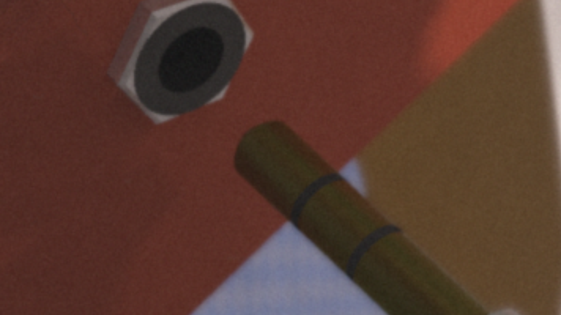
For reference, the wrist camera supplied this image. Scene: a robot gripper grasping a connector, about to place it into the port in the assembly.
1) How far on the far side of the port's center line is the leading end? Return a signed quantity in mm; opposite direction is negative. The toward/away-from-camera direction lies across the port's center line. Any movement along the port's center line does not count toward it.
2.5
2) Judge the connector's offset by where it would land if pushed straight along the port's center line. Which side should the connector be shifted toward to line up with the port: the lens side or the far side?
the lens side
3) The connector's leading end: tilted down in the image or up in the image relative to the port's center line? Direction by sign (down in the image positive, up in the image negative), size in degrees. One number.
-1
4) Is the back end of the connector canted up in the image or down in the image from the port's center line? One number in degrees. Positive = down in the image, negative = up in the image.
1
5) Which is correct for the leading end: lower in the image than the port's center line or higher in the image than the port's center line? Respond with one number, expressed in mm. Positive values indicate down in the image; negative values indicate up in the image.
1.7
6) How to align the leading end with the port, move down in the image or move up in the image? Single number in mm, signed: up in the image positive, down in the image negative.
1.7
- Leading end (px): (256, 143)
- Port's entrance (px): (191, 60)
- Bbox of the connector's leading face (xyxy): [235, 122, 275, 162]
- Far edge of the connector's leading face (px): (266, 152)
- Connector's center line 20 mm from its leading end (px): (400, 278)
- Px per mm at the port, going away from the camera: 7.5
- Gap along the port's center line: 9.3 mm
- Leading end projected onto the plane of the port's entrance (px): (192, 85)
